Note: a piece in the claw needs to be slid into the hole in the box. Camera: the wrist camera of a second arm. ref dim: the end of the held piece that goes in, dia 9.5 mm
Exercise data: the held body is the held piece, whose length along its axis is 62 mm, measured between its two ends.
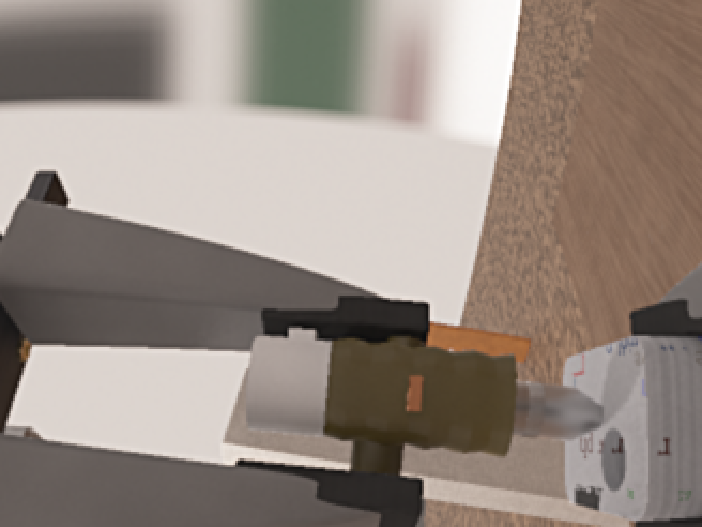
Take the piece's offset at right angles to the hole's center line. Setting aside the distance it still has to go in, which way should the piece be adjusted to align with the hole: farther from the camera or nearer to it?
Nearer

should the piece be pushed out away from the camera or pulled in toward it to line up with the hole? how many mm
pulled in toward the camera, 4.7 mm

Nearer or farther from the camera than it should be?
farther

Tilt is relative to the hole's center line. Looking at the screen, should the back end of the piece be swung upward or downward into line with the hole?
downward

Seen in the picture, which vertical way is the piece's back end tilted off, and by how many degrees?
Up, 7°

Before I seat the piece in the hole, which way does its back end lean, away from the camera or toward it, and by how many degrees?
Away from the camera, by 3 degrees.

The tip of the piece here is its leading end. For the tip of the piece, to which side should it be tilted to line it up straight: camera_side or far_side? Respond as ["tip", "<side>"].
["tip", "far_side"]

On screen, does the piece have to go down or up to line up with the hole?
Down

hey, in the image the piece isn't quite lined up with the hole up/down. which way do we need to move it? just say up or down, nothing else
down

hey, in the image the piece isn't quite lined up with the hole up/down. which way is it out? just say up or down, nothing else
up
